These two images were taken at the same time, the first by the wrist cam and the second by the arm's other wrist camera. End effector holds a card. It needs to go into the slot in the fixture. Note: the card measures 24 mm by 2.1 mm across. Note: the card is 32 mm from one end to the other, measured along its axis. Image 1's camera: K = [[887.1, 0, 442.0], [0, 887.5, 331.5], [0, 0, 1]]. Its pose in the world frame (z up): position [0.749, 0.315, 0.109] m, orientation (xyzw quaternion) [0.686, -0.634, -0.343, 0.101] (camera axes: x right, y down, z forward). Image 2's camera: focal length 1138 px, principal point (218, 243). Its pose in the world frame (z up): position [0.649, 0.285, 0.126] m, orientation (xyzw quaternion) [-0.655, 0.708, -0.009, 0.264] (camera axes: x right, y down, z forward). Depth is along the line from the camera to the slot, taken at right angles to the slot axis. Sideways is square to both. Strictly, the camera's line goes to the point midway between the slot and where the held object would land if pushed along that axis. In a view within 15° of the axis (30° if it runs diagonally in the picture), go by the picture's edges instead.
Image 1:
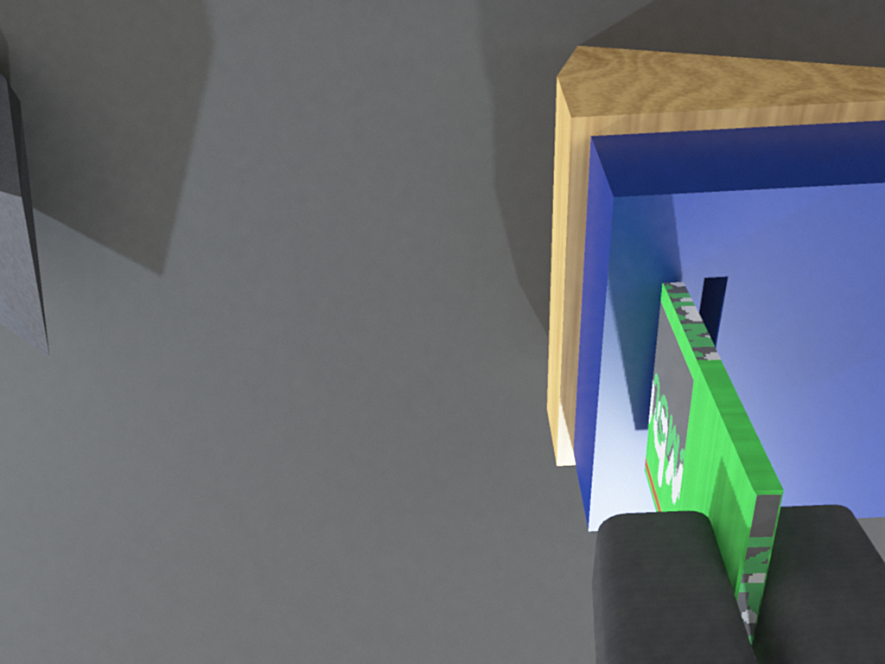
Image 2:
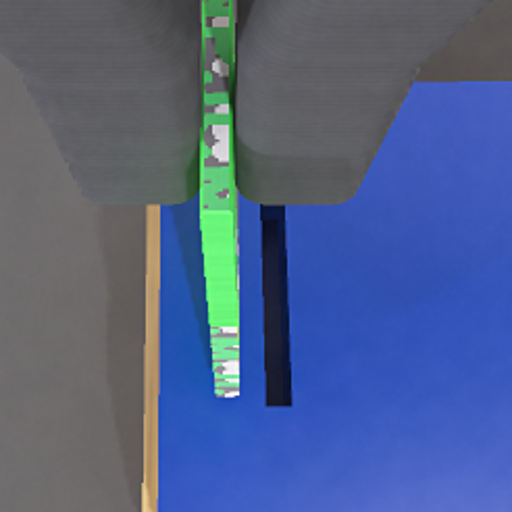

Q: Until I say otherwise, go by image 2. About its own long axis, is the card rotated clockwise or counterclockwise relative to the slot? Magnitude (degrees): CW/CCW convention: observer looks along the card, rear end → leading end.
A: clockwise, 1 degree
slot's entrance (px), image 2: (275, 282)
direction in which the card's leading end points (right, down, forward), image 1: [0.01, -0.51, 0.86]

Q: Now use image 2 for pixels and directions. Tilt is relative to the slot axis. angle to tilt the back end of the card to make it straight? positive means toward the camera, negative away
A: +6°

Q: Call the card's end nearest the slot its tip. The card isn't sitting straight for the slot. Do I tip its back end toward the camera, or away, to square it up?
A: Toward

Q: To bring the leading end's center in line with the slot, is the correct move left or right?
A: right
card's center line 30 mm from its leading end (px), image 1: (739, 593)
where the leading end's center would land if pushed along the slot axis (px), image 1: (659, 372)
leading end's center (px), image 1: (662, 381)
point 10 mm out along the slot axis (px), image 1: (726, 434)
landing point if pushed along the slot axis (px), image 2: (227, 282)
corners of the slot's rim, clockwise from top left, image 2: (259, 167), (283, 167), (292, 407), (265, 407)
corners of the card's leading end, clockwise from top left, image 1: (662, 281), (683, 281), (662, 468), (643, 468)
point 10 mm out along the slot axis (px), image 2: (280, 241)
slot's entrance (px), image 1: (701, 370)
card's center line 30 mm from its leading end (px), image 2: (217, 81)
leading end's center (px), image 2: (227, 276)

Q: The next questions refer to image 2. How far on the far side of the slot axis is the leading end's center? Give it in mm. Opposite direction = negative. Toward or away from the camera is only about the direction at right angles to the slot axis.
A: 0

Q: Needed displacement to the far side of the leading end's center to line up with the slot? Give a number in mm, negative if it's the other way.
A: 0

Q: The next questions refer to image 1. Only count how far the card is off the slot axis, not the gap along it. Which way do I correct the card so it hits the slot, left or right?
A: right

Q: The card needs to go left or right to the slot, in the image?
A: Right
